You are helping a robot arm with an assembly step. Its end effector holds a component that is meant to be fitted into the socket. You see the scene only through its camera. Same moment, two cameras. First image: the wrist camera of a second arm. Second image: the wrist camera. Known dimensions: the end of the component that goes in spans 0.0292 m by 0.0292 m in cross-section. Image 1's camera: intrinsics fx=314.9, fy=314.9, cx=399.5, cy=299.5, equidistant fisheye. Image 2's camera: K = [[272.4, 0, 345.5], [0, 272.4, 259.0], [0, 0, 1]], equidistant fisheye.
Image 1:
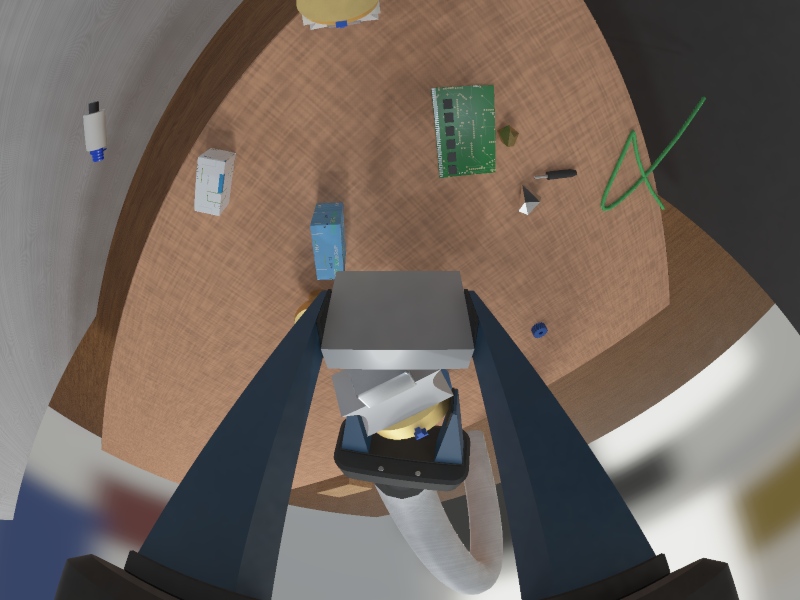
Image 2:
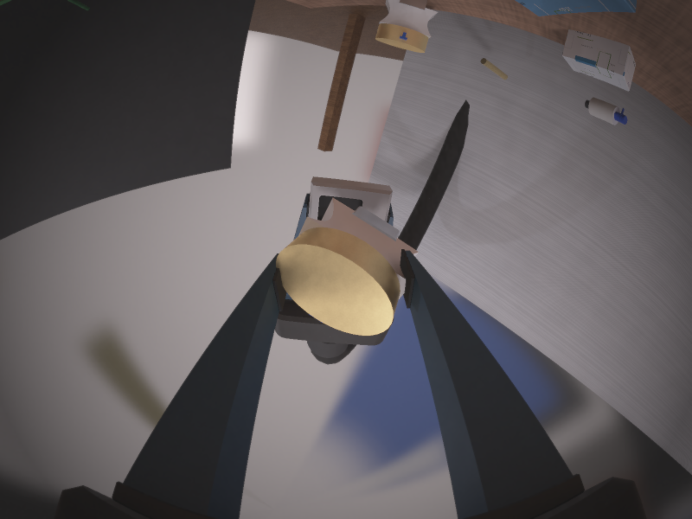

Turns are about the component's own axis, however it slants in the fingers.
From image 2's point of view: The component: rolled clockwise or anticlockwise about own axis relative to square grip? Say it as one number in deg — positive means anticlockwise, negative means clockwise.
-28
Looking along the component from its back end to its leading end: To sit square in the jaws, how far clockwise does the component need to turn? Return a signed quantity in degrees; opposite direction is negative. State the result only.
-28
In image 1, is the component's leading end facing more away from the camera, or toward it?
toward
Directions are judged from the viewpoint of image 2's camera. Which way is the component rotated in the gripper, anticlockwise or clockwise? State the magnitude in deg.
clockwise, 28°
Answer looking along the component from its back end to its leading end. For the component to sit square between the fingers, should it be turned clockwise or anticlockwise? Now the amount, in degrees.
anticlockwise, 28°
